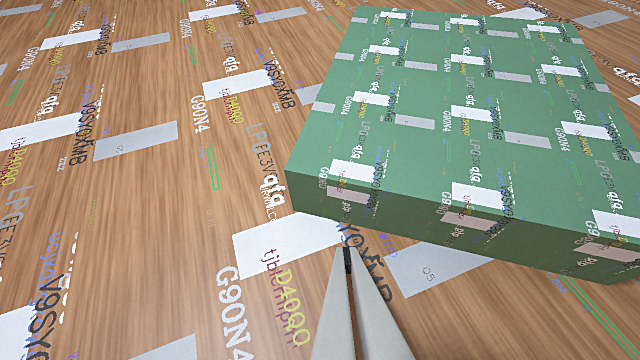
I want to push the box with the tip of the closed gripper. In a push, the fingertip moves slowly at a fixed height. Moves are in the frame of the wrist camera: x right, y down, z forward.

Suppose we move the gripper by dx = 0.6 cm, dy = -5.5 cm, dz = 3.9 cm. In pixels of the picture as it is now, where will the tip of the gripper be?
[349, 163]

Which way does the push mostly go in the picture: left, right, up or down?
up

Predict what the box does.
It slides, and turns clockwise by about 10° (seen from above).
